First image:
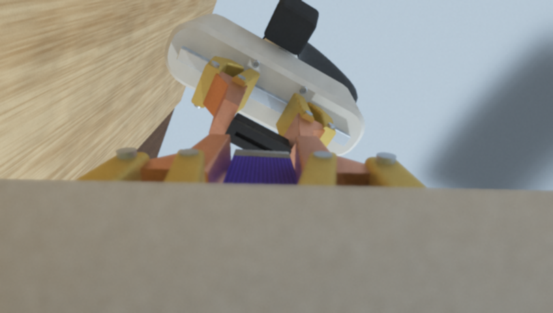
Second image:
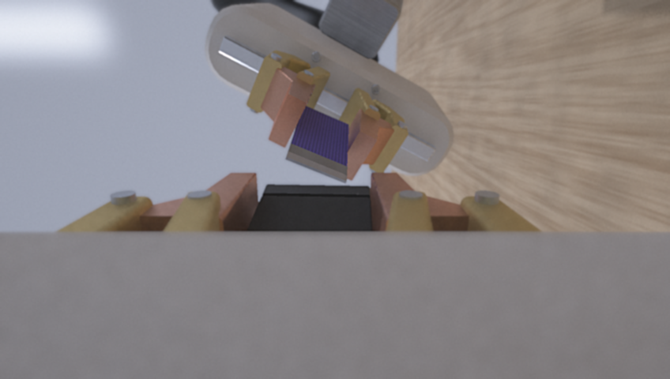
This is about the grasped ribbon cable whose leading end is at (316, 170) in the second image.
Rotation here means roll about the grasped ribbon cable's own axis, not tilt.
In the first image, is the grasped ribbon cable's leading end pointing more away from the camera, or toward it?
away

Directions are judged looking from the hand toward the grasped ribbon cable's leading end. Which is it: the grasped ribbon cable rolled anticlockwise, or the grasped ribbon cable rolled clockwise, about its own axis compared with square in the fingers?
clockwise
